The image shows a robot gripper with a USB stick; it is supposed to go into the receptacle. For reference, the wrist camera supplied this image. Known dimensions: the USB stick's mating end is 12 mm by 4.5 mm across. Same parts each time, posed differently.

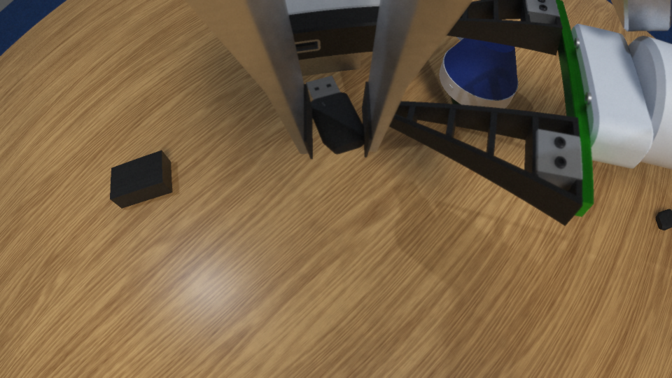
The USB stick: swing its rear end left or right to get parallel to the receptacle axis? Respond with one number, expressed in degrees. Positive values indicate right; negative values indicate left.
-10.0
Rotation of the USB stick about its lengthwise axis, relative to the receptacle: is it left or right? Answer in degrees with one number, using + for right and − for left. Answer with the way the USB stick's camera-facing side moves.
-0.7
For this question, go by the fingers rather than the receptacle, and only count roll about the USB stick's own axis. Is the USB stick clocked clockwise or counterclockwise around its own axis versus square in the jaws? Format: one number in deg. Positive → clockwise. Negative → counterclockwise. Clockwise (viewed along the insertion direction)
-0.5
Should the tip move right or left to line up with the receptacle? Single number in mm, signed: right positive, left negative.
-3.3
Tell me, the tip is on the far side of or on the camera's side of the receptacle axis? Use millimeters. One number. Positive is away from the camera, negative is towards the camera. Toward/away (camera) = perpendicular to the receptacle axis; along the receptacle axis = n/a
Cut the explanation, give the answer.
0.4
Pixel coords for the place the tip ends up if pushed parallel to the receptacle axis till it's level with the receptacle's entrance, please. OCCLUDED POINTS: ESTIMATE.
(312, 46)
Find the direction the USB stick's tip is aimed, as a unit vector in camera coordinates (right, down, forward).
[-0.33, -0.83, 0.45]

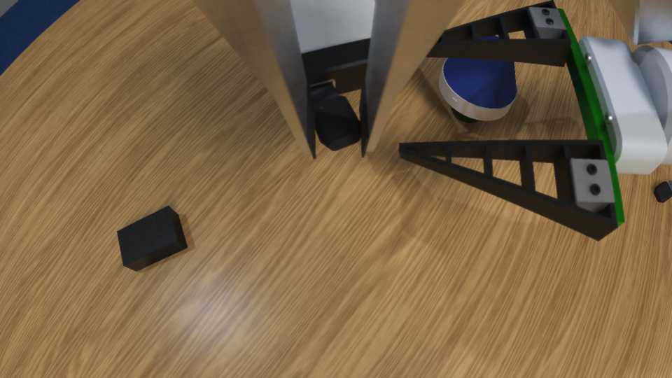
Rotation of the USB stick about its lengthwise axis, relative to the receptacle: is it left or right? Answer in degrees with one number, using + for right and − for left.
-9.2
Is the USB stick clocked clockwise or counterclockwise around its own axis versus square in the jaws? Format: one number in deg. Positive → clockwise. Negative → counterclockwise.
-13.8
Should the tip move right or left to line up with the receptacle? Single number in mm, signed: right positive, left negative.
0.1
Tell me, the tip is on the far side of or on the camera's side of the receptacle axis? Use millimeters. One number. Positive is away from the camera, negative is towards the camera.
0.1
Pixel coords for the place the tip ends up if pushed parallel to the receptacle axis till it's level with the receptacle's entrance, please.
(319, 88)
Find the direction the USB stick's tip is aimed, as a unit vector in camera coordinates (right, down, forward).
[-0.26, -0.71, 0.66]

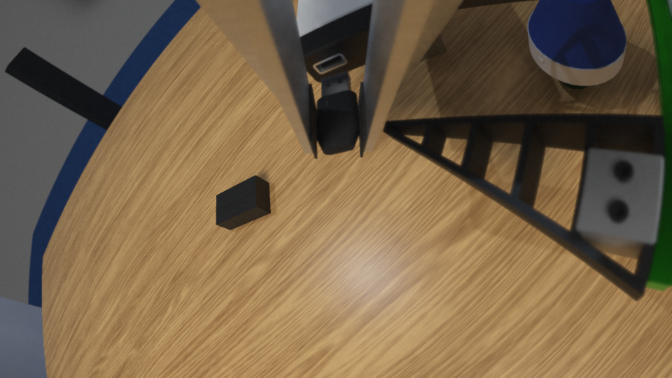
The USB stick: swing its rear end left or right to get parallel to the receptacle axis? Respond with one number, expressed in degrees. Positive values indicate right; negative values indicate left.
-0.1
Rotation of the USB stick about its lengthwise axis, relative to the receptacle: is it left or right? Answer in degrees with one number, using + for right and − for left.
8.5
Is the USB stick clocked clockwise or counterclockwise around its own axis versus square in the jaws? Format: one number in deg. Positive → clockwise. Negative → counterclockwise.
-20.2
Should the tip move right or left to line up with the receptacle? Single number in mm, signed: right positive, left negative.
-2.2
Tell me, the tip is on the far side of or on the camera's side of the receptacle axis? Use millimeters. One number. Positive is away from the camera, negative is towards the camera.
3.9
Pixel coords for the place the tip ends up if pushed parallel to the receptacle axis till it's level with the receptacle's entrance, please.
(335, 70)
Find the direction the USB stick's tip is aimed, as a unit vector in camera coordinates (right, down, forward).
[-0.03, -0.91, 0.42]

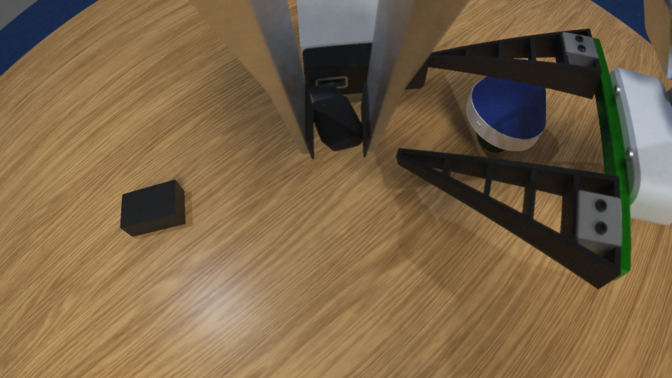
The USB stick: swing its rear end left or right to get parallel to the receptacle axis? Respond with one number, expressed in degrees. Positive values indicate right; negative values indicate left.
-10.5
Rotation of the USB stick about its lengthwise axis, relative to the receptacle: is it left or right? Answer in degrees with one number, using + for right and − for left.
0.0
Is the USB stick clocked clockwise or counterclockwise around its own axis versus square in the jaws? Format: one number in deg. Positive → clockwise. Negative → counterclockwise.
-1.7
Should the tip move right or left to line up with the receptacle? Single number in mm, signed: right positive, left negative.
5.0
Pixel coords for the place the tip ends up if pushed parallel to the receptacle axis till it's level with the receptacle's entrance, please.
(320, 84)
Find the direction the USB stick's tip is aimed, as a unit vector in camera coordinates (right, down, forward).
[-0.29, -0.76, 0.59]

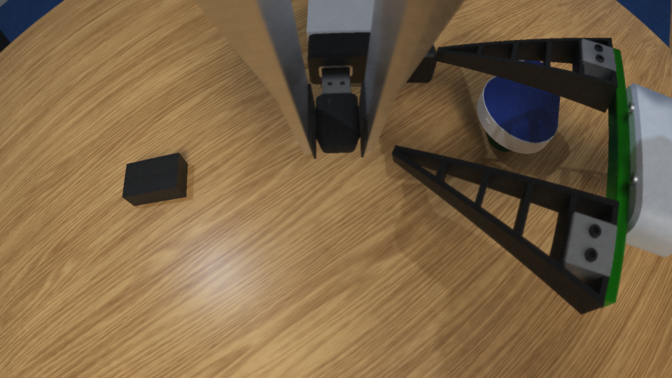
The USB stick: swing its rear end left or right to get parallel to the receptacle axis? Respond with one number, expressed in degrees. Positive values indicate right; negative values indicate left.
0.0
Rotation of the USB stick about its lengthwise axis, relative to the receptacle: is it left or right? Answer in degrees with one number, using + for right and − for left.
0.0
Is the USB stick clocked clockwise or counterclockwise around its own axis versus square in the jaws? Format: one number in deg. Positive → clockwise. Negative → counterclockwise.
0.0
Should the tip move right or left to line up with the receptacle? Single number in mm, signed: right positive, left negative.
0.0
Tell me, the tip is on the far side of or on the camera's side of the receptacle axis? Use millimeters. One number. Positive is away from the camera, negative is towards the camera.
0.0
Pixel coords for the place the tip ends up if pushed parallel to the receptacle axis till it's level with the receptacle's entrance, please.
(335, 71)
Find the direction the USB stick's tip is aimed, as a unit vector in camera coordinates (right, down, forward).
[-0.03, -0.91, 0.42]

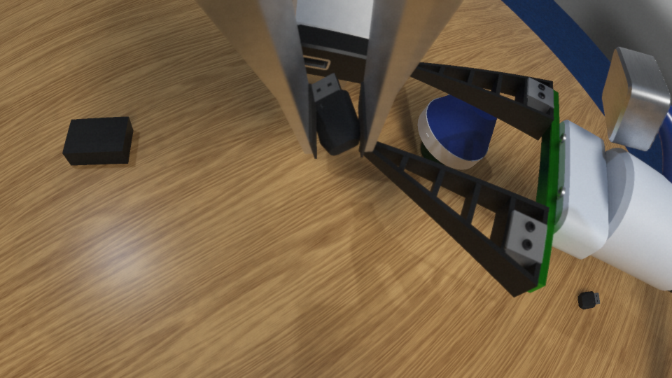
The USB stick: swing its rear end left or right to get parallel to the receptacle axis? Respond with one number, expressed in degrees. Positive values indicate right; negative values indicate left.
-11.2
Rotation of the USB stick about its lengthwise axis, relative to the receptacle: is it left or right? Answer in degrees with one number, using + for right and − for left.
-42.3
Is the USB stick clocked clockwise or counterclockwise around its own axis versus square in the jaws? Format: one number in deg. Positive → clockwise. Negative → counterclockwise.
-24.4
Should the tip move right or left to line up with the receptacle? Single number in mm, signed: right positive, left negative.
-4.2
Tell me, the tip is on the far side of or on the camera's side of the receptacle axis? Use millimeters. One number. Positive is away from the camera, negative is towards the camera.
-3.4
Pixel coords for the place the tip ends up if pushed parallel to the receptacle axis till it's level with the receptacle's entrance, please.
(323, 57)
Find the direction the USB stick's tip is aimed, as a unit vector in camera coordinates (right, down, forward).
[-0.23, -0.85, 0.48]

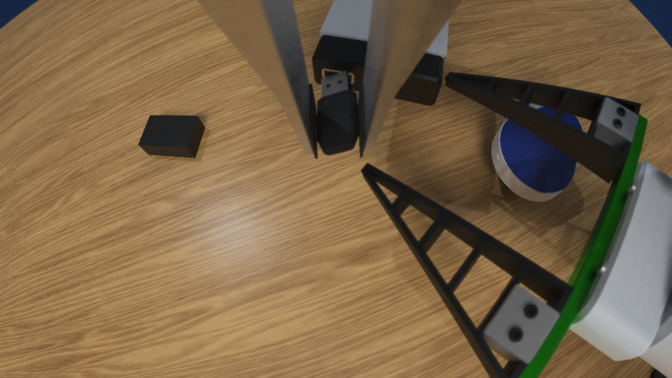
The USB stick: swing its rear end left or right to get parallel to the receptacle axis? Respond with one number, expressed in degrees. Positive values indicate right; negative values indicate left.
-14.8
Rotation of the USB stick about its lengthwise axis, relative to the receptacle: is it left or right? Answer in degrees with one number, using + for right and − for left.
-22.9
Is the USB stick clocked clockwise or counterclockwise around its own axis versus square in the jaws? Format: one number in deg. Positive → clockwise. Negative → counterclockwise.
-22.9
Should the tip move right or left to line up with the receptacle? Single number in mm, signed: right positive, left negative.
0.6
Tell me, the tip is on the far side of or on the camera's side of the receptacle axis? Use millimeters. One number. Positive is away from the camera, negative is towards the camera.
-2.3
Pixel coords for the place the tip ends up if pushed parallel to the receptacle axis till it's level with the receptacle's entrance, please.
(337, 72)
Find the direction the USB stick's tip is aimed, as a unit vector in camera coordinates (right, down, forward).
[-0.03, -0.91, 0.42]

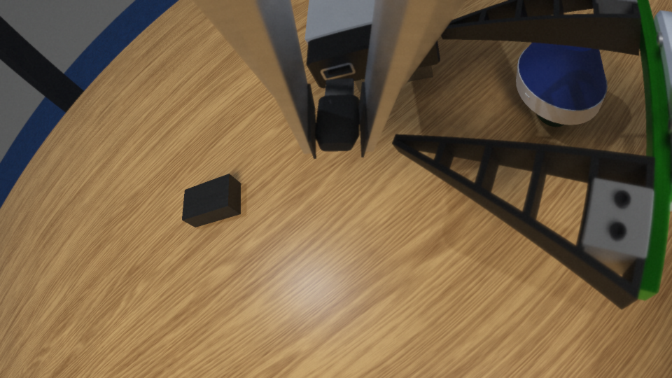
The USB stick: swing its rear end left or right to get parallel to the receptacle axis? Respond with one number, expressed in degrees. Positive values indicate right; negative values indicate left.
3.0
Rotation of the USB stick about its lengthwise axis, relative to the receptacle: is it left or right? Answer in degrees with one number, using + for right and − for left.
13.1
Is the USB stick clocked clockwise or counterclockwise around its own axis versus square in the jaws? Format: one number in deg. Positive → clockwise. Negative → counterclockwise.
-4.4
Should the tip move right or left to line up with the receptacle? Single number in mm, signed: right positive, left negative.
-1.0
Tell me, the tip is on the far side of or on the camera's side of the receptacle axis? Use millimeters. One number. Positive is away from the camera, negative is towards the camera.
3.5
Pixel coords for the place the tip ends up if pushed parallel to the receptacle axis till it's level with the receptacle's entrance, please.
(340, 77)
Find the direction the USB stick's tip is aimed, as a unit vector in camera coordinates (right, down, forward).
[0.05, -0.85, 0.53]
